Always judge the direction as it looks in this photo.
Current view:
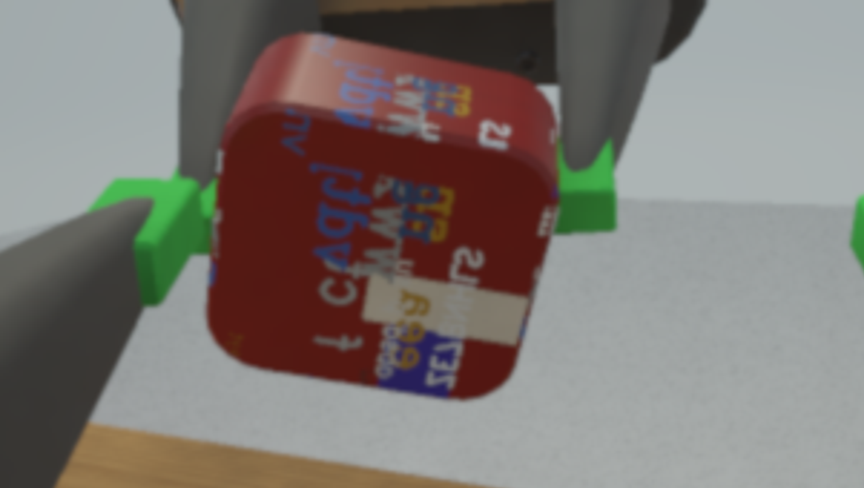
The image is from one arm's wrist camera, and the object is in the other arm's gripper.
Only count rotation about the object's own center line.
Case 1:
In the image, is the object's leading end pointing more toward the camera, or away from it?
Toward

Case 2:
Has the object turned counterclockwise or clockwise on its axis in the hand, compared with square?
Clockwise

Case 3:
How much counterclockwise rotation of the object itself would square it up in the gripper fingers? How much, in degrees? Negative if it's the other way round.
16
